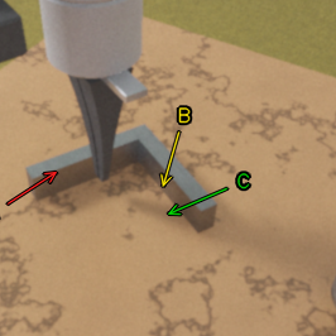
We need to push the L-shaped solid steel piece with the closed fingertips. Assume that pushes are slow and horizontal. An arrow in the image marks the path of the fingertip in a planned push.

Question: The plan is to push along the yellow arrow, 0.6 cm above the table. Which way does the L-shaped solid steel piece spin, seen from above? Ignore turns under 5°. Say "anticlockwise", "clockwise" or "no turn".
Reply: clockwise

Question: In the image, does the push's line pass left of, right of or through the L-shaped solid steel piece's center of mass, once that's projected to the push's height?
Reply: Right of it

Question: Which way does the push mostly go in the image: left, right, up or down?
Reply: down

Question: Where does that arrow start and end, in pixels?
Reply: From (179, 131) to (163, 185)
